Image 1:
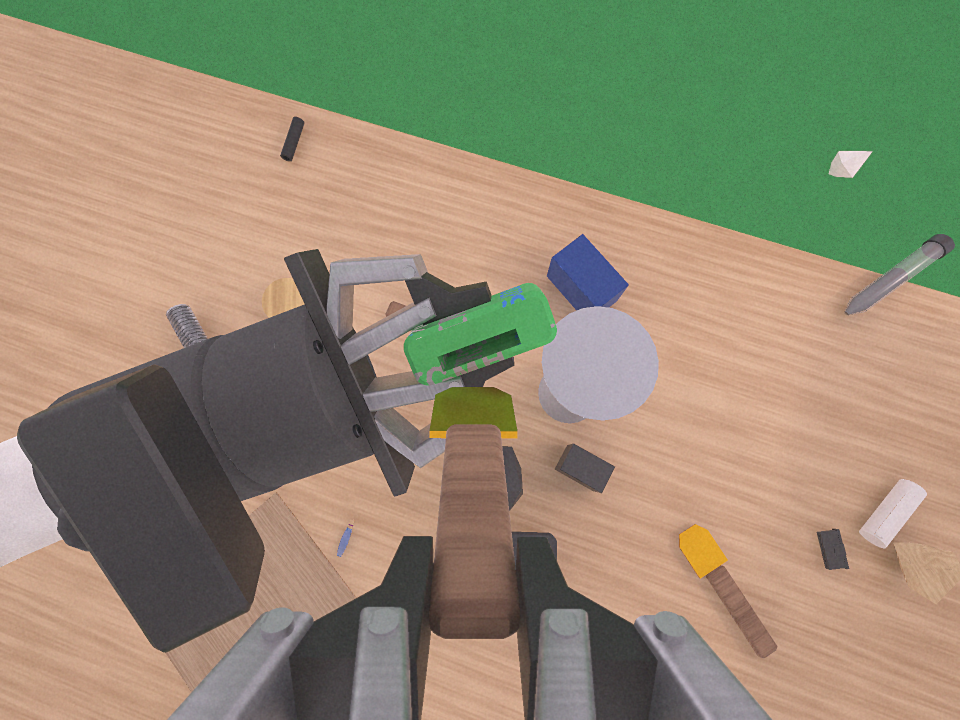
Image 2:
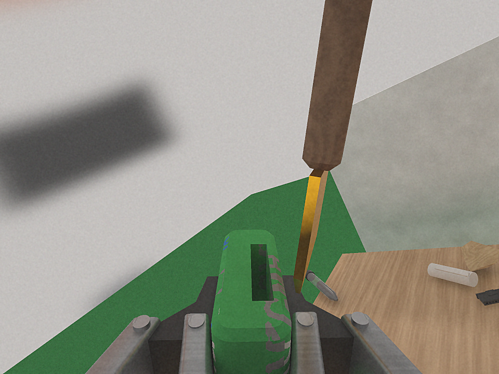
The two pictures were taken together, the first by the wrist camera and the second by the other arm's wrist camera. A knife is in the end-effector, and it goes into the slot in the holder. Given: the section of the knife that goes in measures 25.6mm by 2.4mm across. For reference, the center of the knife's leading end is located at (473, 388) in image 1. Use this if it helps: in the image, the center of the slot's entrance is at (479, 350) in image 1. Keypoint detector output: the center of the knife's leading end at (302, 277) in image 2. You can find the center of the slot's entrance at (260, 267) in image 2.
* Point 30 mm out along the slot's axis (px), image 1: (476, 375)
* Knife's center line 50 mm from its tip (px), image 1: (473, 465)
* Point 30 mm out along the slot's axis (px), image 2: (260, 176)
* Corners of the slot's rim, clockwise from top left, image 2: (250, 244), (266, 243), (274, 300), (252, 301)
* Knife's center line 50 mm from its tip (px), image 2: (333, 96)
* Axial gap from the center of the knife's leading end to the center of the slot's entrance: 1.2 mm
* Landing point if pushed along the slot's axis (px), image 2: (302, 280)
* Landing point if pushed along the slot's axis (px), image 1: (473, 387)

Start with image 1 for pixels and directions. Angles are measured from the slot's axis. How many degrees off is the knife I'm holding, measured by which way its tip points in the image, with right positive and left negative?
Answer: -2°

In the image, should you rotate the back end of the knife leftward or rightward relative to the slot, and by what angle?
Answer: Leftward, 2°

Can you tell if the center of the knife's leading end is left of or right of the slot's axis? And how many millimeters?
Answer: Left, 0.8 mm

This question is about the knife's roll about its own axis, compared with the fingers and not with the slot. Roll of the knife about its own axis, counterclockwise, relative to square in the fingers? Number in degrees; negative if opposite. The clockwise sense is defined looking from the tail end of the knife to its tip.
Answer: 0

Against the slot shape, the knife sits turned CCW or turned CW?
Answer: CW

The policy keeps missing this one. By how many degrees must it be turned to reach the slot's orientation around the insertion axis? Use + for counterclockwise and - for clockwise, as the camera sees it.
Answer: 21°

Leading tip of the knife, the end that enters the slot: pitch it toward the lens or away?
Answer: Away

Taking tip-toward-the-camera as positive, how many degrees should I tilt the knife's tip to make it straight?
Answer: -5 degrees

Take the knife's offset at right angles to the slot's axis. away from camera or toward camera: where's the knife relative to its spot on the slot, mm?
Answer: away from camera, 13.7 mm

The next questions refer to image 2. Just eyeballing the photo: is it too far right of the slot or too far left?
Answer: It's too far right.

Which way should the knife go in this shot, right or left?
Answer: It should go left.
